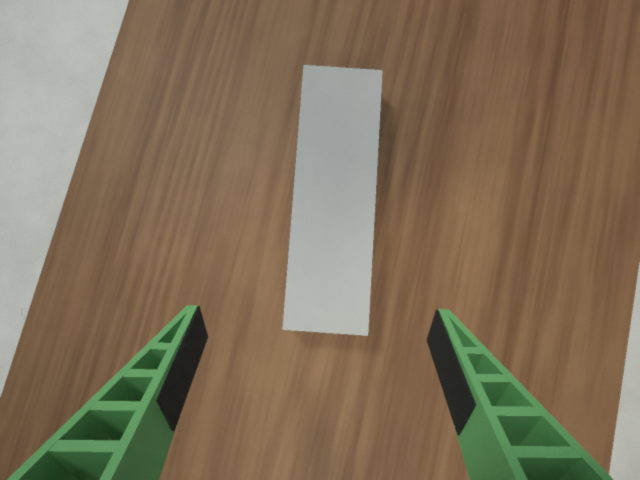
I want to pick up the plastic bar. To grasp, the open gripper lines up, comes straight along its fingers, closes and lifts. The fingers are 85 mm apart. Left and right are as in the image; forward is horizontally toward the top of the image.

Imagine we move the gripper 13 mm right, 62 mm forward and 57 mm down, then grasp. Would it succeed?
Yes.

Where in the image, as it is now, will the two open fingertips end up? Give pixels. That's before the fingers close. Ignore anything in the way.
(266, 195) and (415, 198)

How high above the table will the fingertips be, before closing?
11 mm
